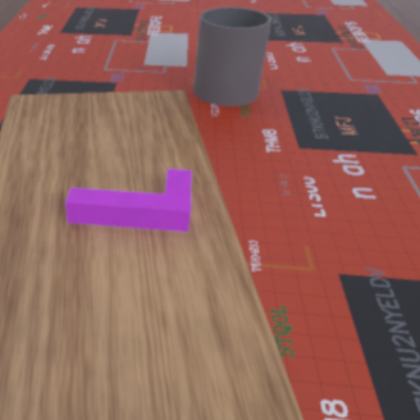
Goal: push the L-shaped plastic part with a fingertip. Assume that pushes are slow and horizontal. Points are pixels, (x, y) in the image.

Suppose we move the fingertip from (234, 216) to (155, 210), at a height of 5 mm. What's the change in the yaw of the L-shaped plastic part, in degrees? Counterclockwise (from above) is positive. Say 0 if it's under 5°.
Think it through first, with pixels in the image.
In the image, it goes mostly left.
The center of mass is at (142, 204). Projected to the push's height, it's at (142, 209).
The push's line passes through the center of mass.
Pushing left, through the center of mass, slides it with almost no turn.
Answer: 0
